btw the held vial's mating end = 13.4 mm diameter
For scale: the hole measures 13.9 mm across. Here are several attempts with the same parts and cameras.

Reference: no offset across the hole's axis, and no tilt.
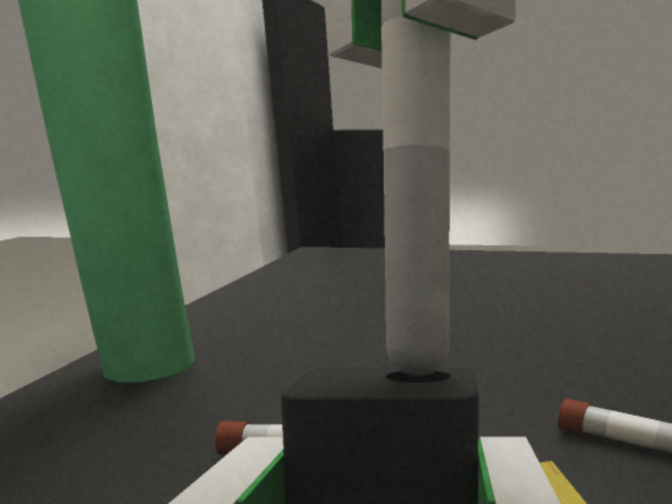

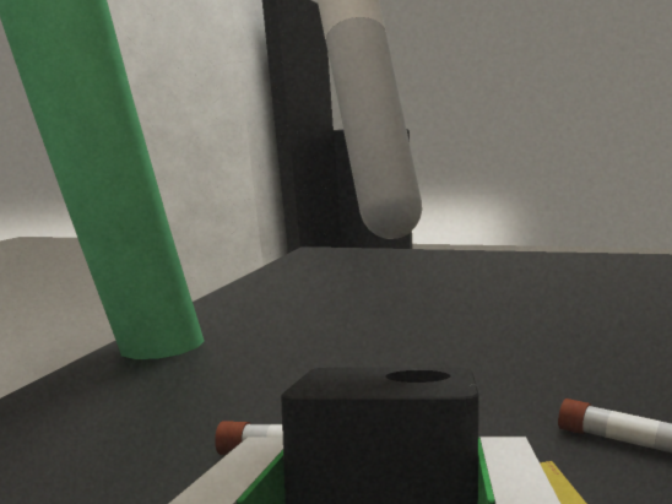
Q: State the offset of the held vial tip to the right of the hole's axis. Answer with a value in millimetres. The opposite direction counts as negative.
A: -4.2

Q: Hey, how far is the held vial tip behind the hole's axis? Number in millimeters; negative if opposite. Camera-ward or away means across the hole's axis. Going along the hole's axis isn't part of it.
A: 4.2
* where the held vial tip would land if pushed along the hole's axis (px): (398, 372)
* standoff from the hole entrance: 29.3 mm

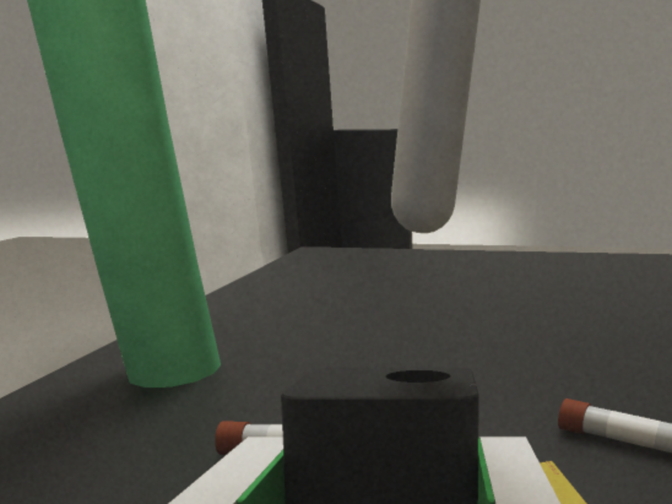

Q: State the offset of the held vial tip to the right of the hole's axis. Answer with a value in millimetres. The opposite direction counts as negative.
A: 0.5

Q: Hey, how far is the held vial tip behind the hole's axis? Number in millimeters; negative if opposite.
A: 2.2
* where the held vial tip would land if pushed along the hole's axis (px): (420, 373)
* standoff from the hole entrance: 30.0 mm

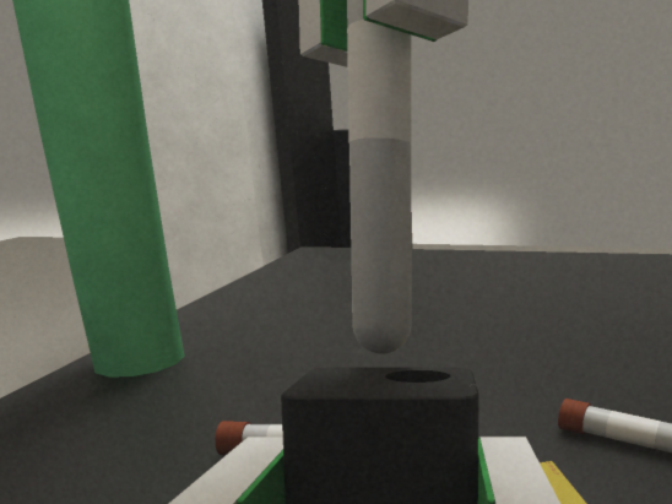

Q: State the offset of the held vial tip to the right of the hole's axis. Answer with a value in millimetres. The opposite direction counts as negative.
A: -7.8

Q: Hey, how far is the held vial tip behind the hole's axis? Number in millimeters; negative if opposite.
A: 10.5
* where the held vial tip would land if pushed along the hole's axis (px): (382, 367)
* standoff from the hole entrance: 3.4 mm

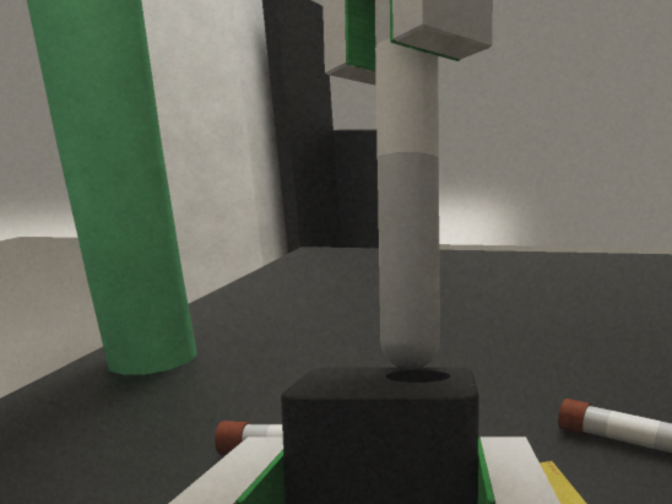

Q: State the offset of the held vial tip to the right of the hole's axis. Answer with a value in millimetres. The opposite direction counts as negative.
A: -1.6

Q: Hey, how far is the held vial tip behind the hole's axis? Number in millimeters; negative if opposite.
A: 6.9
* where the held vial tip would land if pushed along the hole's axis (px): (410, 370)
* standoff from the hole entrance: 0.2 mm

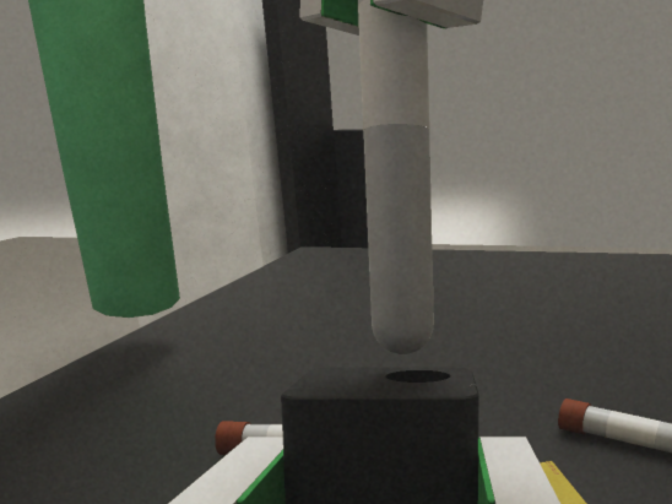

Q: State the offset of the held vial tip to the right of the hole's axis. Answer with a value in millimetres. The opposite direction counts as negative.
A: -3.0

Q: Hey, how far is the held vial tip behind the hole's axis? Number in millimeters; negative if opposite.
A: 2.7
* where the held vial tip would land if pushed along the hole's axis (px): (404, 373)
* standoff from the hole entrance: 4.5 mm

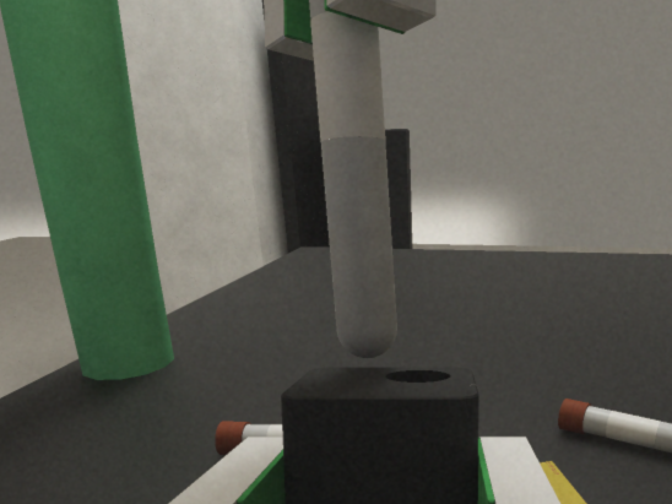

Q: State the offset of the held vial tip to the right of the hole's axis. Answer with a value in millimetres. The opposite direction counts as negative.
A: -10.6

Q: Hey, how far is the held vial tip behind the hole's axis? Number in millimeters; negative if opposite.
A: 7.6
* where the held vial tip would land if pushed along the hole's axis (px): (369, 370)
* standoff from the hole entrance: 3.0 mm

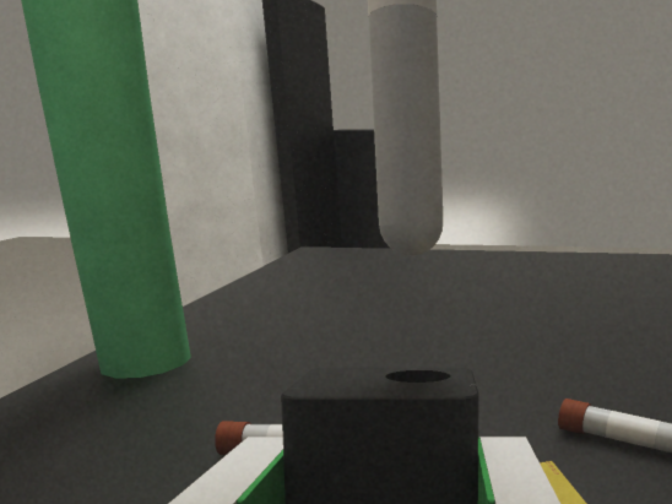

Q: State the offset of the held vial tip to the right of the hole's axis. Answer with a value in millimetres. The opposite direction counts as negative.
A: -1.0

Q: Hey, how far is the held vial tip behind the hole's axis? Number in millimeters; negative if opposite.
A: 1.3
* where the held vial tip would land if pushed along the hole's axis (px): (413, 374)
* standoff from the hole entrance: 25.4 mm
